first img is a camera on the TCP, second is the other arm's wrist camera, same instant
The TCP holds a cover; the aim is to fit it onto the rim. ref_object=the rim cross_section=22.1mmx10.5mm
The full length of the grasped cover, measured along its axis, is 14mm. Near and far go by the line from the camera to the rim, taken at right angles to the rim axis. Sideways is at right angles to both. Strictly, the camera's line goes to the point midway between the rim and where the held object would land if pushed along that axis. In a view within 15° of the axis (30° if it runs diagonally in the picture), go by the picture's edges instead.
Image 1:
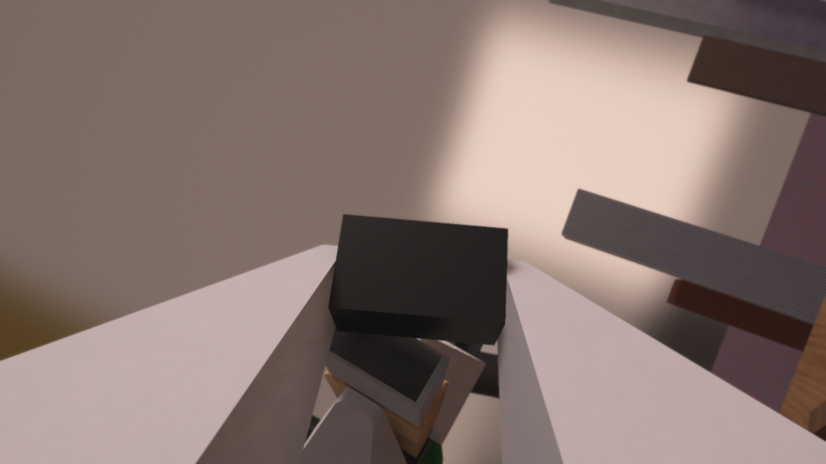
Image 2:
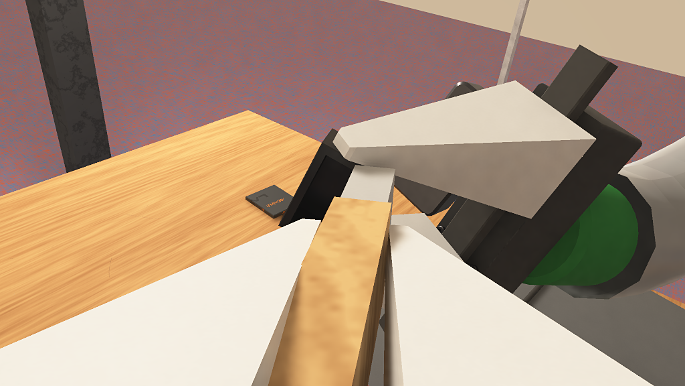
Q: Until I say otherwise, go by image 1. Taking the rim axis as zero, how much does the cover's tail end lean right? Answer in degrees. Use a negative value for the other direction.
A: 0
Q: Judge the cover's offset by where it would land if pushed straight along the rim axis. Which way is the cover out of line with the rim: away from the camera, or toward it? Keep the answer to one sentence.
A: It is out of line away from the camera.
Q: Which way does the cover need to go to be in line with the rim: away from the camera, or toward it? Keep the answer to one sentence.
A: It needs to go toward the camera.
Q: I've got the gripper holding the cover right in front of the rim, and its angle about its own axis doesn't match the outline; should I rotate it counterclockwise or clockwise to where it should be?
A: Rotate it 25° clockwise.
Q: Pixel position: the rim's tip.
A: (382,351)
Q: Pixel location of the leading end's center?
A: (419,294)
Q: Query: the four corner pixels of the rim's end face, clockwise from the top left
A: (346,298), (449,357), (420,409), (314,345)
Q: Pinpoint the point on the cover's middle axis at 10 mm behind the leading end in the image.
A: (420,275)
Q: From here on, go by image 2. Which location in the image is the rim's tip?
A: (372,205)
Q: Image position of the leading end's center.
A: (326,201)
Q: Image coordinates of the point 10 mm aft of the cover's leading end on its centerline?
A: (333,187)
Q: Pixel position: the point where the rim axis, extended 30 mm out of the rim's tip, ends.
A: (384,167)
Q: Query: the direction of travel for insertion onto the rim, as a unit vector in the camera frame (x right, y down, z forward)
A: [-0.17, 0.39, -0.90]
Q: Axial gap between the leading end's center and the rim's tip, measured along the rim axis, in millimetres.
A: 0.2 mm
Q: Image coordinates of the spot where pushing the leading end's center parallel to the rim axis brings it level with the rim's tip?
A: (326,201)
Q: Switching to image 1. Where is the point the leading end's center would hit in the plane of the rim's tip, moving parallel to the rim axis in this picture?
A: (419,294)
